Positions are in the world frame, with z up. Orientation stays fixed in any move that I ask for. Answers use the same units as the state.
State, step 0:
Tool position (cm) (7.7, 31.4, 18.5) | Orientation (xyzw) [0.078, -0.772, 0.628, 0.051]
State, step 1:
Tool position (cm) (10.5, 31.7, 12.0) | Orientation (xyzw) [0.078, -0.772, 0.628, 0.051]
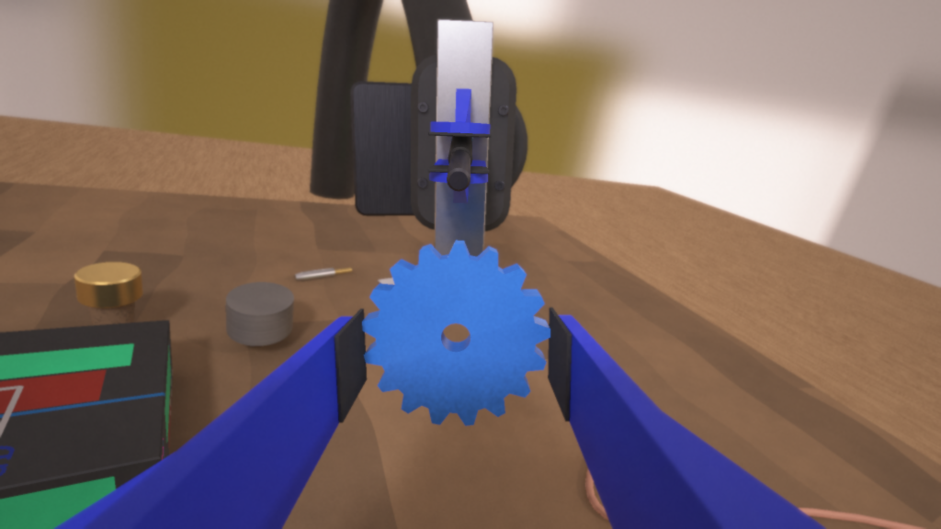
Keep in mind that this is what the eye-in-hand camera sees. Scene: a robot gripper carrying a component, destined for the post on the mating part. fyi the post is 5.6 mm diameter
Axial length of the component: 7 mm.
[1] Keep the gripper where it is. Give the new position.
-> (10.5, 31.7, 12.0)
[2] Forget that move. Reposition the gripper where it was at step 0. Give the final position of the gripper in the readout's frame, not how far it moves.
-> (7.7, 31.4, 18.5)
